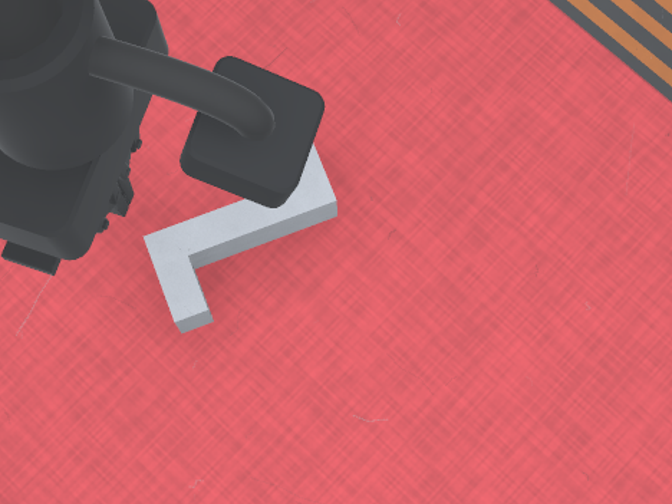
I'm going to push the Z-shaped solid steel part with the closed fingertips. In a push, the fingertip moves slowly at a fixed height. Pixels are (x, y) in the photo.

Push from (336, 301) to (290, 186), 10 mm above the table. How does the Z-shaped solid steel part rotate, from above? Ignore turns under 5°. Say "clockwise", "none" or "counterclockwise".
counterclockwise
